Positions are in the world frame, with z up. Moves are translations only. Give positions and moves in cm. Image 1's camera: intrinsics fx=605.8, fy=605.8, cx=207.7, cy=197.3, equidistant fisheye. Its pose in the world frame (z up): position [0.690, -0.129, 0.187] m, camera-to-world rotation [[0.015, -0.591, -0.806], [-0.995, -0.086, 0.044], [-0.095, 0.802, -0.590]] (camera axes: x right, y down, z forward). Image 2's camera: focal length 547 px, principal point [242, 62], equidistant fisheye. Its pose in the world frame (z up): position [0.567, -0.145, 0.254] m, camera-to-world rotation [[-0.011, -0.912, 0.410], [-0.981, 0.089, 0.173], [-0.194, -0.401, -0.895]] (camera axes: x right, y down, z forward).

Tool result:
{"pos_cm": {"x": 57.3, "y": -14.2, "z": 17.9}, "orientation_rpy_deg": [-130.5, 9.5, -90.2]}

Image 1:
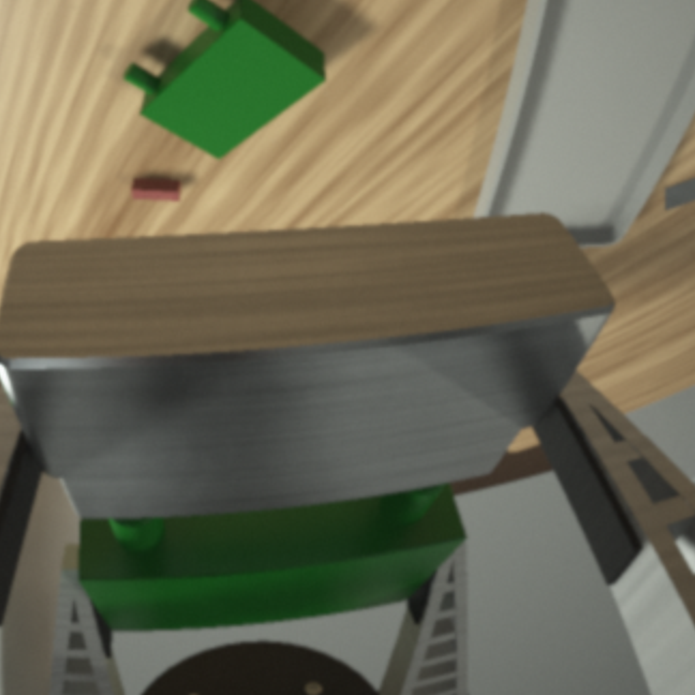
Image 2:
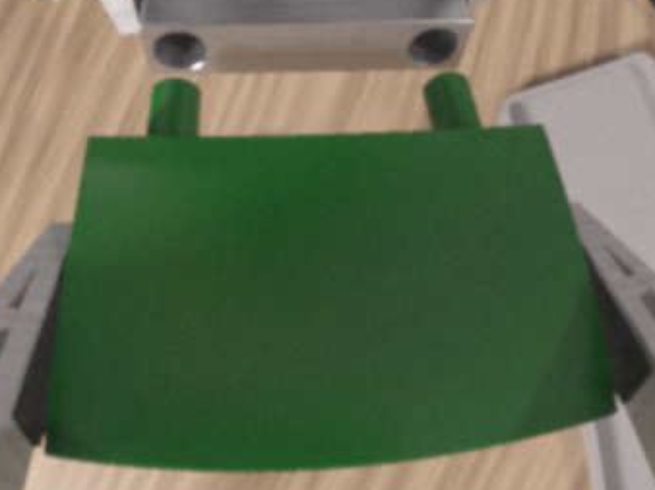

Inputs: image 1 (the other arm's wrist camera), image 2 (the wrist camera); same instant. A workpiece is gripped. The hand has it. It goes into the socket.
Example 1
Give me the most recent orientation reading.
[-130.5, 9.5, -90.2]

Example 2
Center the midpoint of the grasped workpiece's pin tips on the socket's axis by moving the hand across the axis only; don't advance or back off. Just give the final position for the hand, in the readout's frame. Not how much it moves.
{"x": 57.3, "y": -14.2, "z": 17.9}
